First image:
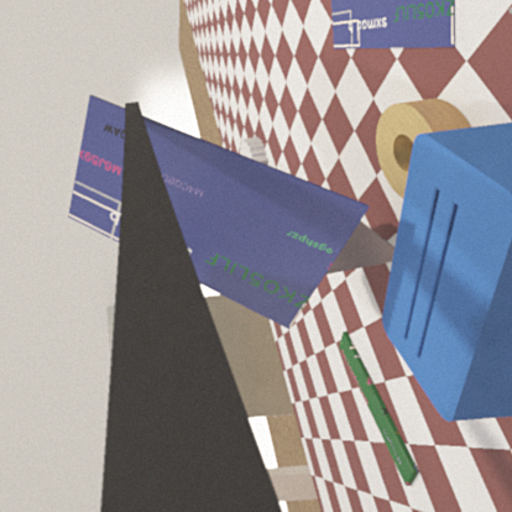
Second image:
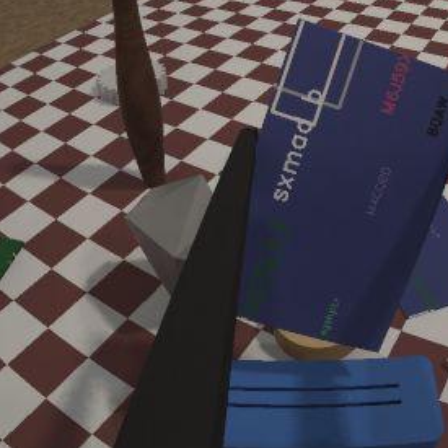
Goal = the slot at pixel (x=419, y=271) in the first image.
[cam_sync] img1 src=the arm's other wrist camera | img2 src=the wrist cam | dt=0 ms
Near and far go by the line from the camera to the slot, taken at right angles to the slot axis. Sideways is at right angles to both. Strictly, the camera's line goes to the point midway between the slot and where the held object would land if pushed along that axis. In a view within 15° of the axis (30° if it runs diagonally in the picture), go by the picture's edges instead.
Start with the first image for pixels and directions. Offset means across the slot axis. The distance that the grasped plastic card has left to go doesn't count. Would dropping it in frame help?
Yes

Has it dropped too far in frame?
No

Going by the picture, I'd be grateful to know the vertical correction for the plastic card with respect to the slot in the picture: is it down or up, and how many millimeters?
Down, 2.0 mm

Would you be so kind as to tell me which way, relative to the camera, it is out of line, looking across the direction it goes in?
Away from the camera

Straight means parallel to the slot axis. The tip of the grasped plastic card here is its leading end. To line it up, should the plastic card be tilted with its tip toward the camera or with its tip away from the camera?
Tilt it 3.6° with its tip away from the camera.

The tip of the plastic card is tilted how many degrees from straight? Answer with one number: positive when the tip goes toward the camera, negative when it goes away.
+3.6°

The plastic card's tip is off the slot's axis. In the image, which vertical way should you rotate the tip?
Up

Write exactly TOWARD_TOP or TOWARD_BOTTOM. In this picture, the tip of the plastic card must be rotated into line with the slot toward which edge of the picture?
TOWARD_TOP

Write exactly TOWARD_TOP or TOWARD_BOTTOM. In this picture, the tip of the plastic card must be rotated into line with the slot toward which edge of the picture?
TOWARD_TOP
